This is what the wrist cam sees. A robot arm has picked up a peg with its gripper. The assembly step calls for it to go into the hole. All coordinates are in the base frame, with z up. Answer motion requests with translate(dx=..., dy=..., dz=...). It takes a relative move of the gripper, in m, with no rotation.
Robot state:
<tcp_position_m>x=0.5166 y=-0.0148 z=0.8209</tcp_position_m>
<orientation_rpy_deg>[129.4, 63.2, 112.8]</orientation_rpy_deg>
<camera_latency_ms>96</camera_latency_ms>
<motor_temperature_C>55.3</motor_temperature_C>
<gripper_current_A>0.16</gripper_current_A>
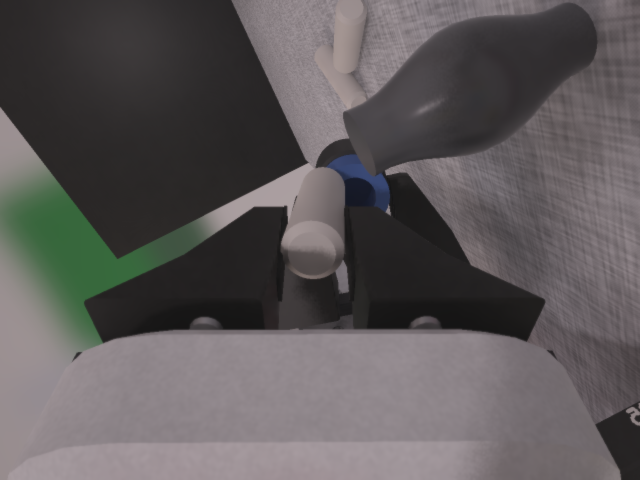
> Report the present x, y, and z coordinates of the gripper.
x=0.5166 y=-0.0148 z=0.8209

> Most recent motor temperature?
55.3 C
